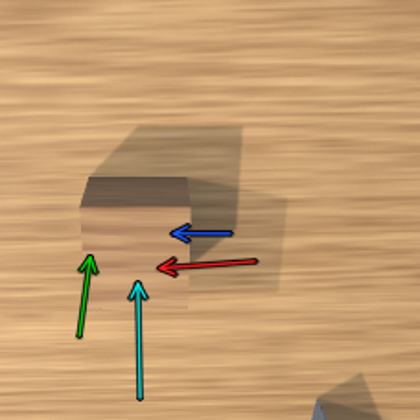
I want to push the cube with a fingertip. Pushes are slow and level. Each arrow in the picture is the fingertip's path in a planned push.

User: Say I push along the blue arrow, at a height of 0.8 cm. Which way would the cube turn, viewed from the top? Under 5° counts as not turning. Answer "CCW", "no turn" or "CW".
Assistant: no turn
